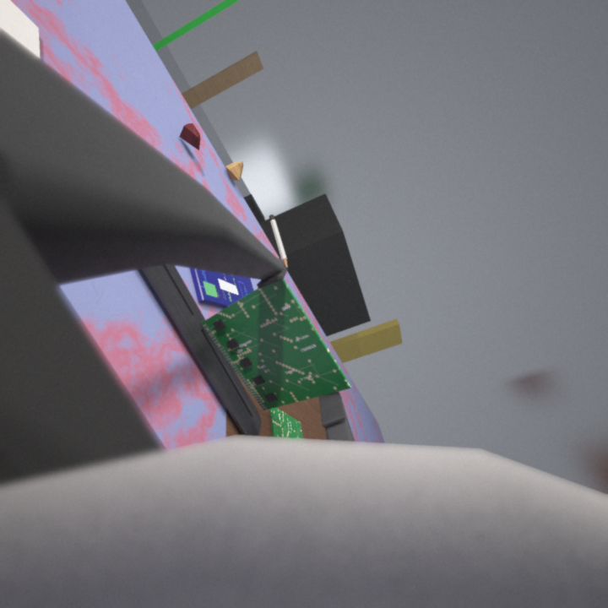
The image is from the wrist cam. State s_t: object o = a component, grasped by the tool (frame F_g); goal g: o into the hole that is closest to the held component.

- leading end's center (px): (233, 367)
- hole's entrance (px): (228, 376)
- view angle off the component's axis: 41°
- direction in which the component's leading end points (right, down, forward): [-0.77, 0.38, 0.51]
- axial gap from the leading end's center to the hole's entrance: 6 mm
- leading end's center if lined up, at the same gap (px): (237, 373)
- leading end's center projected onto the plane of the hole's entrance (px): (225, 370)
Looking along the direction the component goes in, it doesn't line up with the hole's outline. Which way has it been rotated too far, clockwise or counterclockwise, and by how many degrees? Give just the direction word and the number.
clockwise 4
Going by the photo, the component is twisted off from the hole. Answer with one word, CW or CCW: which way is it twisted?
CW
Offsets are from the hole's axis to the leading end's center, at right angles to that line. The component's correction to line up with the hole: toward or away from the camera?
Away
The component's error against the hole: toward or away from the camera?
Toward
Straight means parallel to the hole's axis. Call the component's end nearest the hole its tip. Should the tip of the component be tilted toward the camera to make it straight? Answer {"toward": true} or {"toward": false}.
{"toward": true}
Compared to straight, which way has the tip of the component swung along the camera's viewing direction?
Away from the camera
